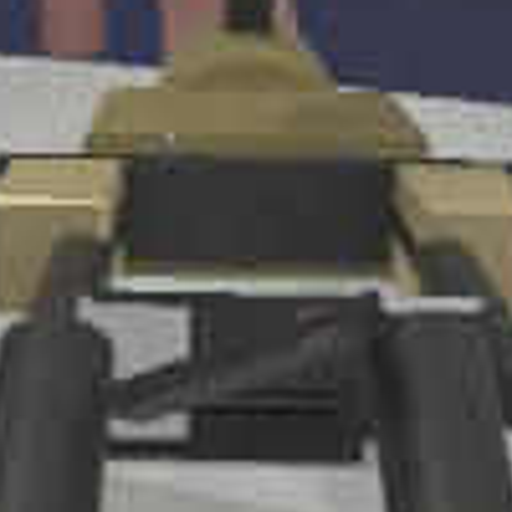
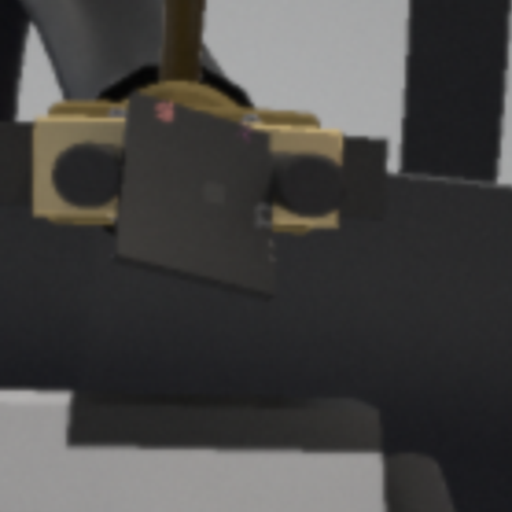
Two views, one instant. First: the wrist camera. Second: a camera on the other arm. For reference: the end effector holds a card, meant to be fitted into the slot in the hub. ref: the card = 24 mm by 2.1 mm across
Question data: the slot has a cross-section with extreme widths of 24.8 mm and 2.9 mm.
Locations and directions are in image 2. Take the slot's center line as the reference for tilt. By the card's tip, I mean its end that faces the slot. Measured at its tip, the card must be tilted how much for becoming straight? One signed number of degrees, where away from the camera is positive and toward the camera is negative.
+5°
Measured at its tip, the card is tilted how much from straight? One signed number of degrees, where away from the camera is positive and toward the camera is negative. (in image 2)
-5°
